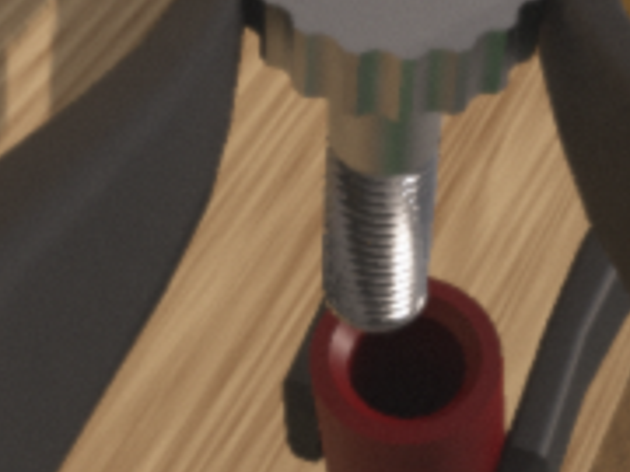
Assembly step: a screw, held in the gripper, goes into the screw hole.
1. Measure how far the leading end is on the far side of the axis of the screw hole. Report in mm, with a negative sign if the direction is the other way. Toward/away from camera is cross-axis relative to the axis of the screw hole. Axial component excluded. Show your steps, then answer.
Leading end at (373, 287), screw hole at (405, 356)
Gap along the axis ≈ 7.8 mm
Pushed straight in, it lands at (379, 334)
Its miss has a component of 23.4 px further from the camera
Scale that way ≈ 9.17 px/mm
Offset = 23.4 / 9.17 = 2.6 mm
Final answer: 2.6
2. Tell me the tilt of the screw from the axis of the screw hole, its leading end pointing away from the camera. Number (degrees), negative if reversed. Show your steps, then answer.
If it were straight, the screw would be seen about 34° from end-on
It's seen about 31° from end-on
Its back end leans 34 - 31 = 3° nearer to the camera, so its leading end points further from the camera
Final answer: 3
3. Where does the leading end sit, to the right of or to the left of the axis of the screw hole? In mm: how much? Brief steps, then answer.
Leading end at (373, 287), screw hole at (405, 356)
Gap along the axis ≈ 7.8 mm
Pushed straight in, it lands at (379, 334)
Its miss has a component of 23.8 px to the left
Scale that way ≈ 10.46 px/mm
Offset = 23.8 / 10.46 = 2.3 mm
Final answer: left, 2.3 mm
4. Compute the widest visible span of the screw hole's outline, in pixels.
120 px
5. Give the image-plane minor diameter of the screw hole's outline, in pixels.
105 px
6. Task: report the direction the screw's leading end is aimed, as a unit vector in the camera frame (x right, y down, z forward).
[0.03, 0.73, 0.69]
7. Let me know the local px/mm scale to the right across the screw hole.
10.5
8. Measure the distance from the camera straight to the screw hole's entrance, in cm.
19.9 cm
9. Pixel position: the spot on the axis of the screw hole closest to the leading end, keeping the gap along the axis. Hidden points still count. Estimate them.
(400, 308)
